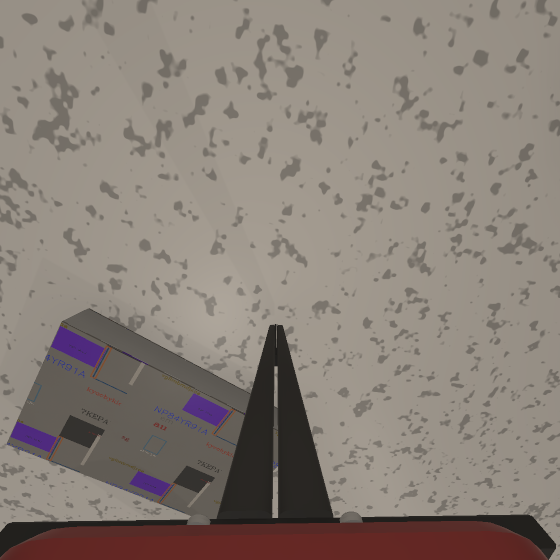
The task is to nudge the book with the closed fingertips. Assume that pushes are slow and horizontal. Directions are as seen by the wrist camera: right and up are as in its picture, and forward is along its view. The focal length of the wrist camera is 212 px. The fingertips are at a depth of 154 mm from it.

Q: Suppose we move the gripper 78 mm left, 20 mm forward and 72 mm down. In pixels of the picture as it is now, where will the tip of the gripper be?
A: (181, 410)

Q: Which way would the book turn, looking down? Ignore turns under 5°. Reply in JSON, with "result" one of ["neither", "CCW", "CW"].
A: {"result": "neither"}
